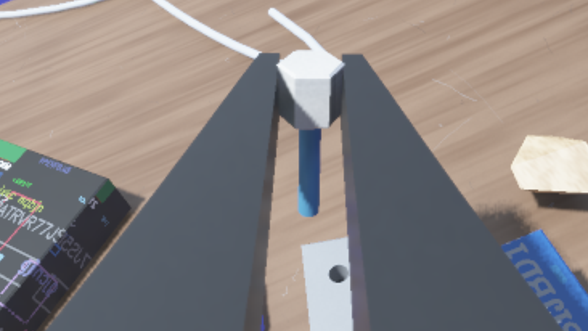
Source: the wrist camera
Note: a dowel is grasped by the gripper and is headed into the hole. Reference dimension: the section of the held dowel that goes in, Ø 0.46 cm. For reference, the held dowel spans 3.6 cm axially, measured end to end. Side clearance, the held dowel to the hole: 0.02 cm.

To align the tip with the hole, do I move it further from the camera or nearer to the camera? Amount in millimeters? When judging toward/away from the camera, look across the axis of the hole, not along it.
nearer, 0.6 mm

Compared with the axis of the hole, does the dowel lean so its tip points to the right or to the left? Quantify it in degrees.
left, 13°

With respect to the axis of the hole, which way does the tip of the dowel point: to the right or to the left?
left

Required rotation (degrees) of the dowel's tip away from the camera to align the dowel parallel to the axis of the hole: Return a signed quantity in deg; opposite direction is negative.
12

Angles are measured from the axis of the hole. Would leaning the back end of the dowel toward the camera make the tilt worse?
No
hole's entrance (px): [338, 273]
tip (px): [308, 210]
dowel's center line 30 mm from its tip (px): [310, 89]
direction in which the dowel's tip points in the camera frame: [-0.01, 0.88, 0.48]
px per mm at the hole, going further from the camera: 3.7

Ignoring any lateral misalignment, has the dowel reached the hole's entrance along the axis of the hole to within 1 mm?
no
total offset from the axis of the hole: 2.8 mm
